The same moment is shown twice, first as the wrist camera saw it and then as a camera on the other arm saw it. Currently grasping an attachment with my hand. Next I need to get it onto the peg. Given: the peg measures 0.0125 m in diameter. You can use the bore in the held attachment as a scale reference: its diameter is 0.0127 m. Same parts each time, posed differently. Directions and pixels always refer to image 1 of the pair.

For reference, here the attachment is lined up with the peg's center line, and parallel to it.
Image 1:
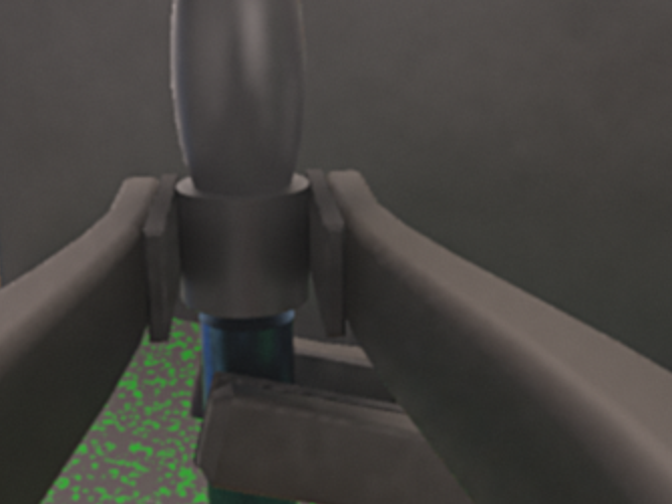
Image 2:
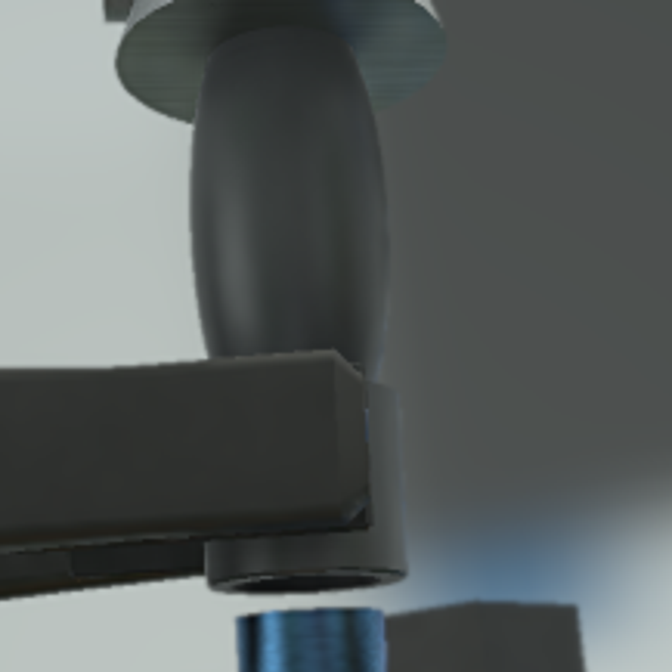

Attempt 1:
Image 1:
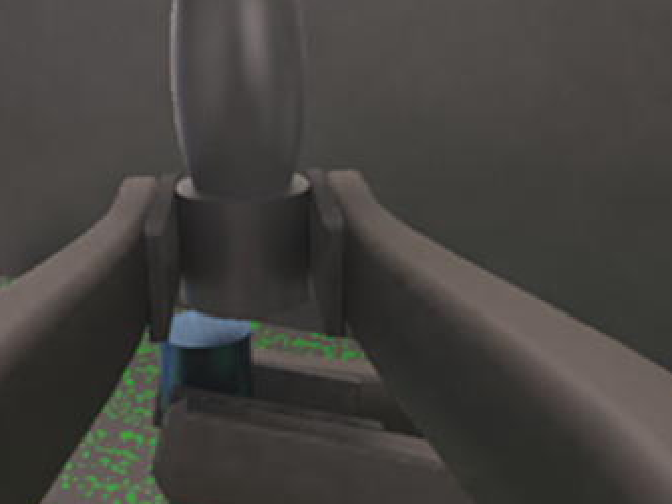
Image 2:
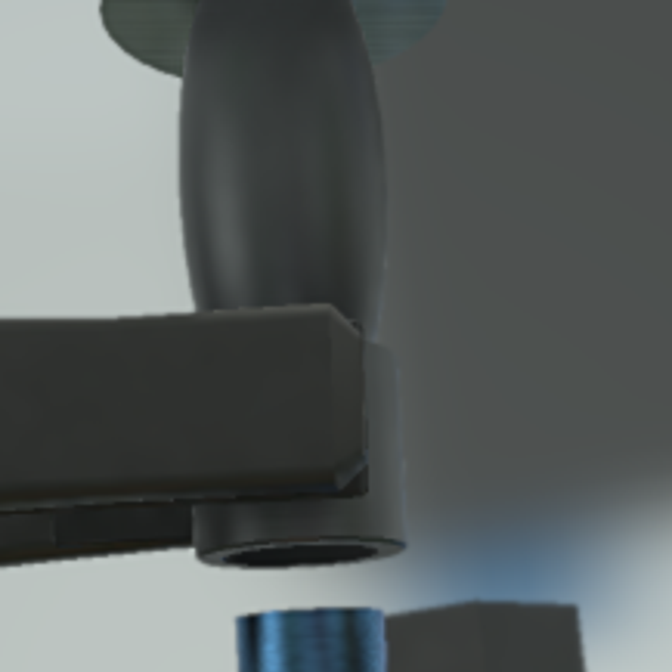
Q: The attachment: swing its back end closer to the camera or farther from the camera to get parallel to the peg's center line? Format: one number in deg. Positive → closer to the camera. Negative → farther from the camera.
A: 0

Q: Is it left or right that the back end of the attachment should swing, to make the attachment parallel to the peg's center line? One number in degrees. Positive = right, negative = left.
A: 0
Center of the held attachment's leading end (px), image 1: (245, 296)
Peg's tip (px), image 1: (204, 327)
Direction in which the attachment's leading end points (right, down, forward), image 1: [0.04, 0.96, 0.26]

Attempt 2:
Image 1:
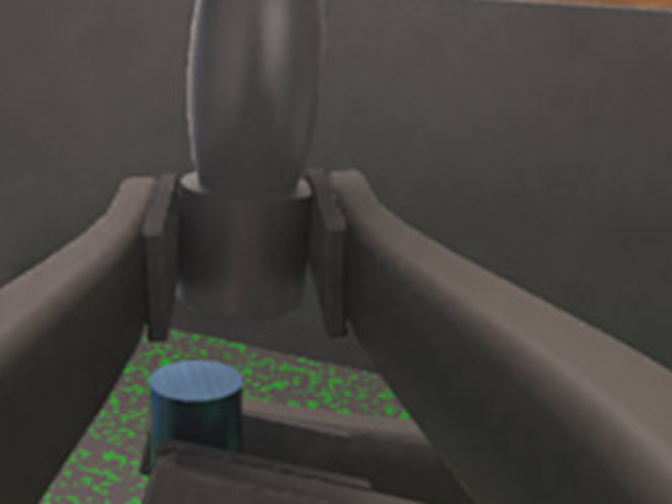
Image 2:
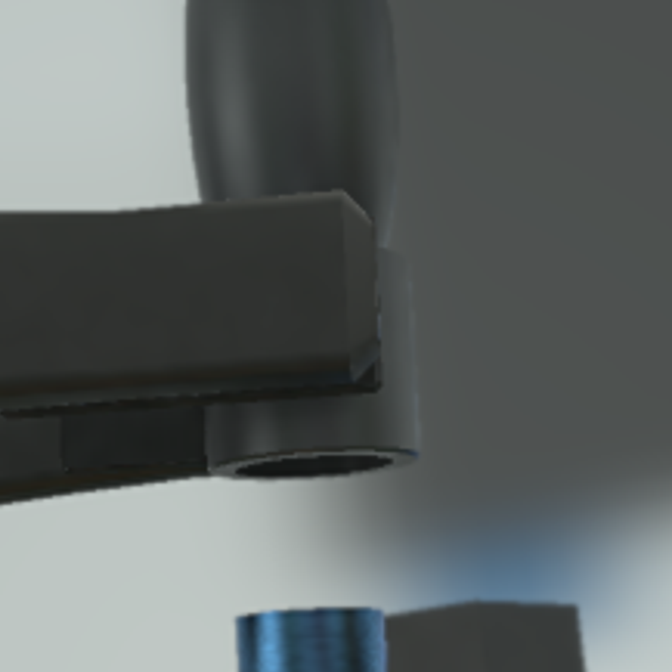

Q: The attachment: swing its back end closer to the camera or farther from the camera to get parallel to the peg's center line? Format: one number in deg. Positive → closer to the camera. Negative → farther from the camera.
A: 0

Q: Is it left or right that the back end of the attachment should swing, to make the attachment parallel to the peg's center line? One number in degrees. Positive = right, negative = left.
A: -3
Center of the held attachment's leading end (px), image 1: (239, 296)
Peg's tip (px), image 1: (196, 379)
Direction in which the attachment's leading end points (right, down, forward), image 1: [-0.06, 0.97, 0.25]

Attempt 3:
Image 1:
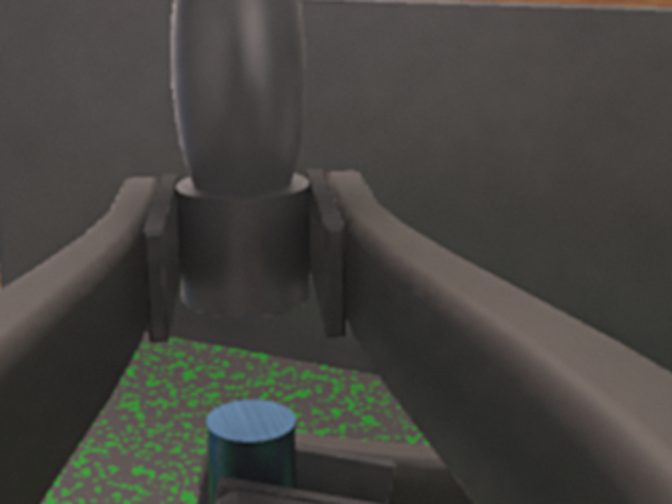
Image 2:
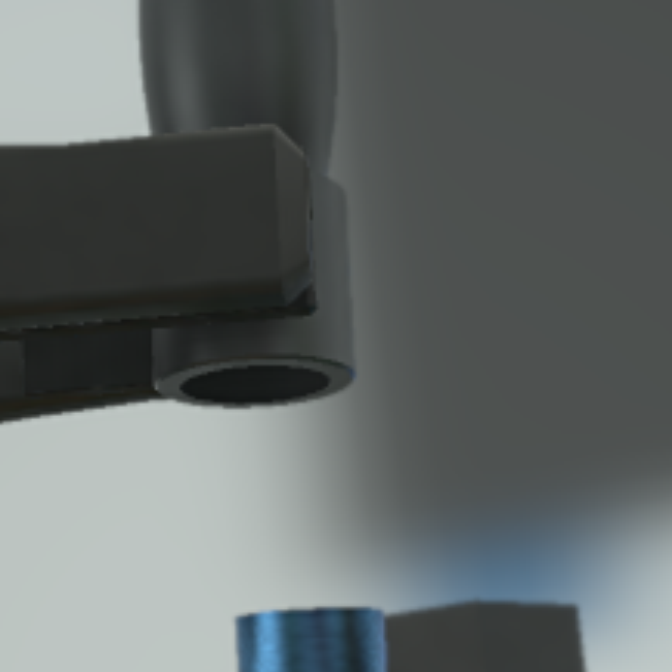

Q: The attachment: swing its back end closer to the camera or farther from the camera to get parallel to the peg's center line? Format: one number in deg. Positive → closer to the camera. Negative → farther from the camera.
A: 0

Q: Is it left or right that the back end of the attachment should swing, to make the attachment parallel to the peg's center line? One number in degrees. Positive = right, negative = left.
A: 0
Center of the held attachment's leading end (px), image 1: (245, 296)
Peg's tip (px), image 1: (250, 419)
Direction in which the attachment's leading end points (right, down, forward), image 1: [0.04, 0.97, 0.24]
